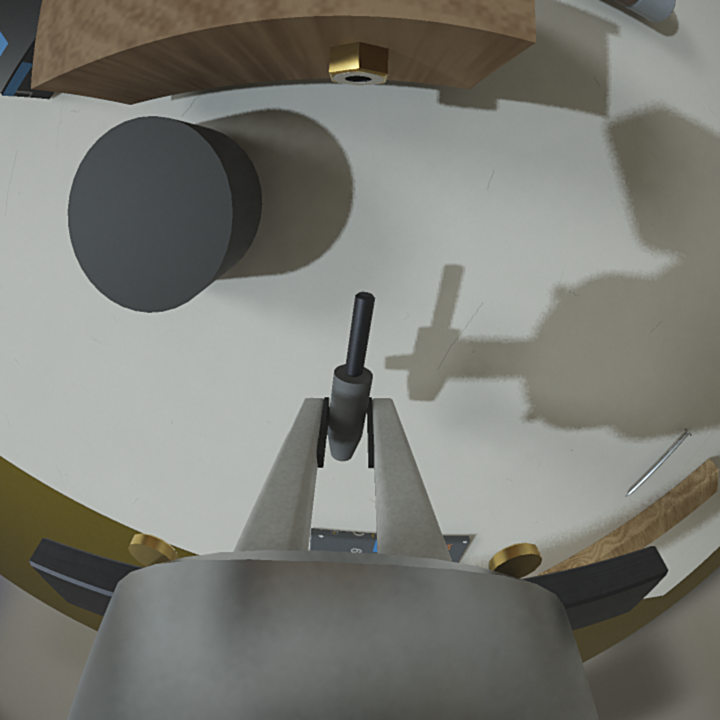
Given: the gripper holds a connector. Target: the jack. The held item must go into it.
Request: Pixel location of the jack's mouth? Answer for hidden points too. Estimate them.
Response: (358, 78)

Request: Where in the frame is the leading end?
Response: (365, 293)

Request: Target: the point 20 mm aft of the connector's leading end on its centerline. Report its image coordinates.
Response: (352, 381)

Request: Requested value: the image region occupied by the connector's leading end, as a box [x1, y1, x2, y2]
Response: [358, 291, 372, 296]

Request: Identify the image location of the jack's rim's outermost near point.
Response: (358, 75)

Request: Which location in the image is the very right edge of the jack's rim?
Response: (372, 79)

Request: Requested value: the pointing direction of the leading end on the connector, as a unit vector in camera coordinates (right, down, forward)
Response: [0.14, -0.88, -0.46]

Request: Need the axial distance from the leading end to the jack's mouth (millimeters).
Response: 40.3

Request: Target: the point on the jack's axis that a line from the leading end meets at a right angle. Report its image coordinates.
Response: (351, 298)

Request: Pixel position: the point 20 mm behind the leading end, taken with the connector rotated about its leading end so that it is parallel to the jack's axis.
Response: (362, 382)

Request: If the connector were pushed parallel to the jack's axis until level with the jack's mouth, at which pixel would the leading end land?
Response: (373, 83)

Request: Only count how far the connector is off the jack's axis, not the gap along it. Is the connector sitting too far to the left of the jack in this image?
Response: No

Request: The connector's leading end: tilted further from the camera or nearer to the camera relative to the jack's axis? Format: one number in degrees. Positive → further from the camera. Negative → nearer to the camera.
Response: 0

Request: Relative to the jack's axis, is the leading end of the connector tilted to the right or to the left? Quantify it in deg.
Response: 6 degrees right

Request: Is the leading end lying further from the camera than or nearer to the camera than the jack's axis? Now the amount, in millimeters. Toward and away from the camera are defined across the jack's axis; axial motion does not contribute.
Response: 2.9 mm further

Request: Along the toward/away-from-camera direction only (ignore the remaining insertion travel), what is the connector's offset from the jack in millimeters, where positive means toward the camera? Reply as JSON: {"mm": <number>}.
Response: {"mm": -2.9}
